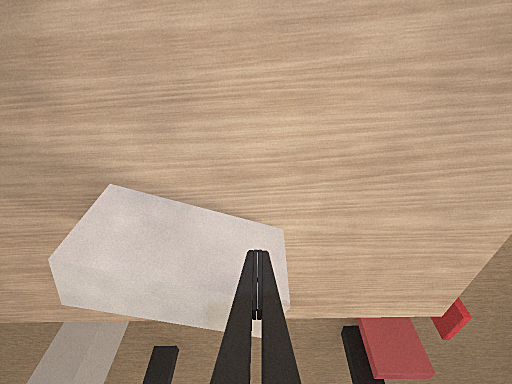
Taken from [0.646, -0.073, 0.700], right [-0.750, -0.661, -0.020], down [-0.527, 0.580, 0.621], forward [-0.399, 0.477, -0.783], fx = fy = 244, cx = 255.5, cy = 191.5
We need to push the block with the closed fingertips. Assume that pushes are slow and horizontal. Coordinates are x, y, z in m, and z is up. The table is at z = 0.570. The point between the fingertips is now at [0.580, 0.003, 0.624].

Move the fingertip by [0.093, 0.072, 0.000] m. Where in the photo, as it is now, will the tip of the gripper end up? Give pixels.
[17, 241]

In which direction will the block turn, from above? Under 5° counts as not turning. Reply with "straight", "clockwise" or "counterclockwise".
straight

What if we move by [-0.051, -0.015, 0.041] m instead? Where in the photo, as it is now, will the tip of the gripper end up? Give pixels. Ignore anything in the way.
[370, 371]

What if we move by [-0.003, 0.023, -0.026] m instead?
[238, 240]

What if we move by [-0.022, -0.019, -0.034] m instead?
[305, 210]

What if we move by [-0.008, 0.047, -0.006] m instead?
[217, 287]
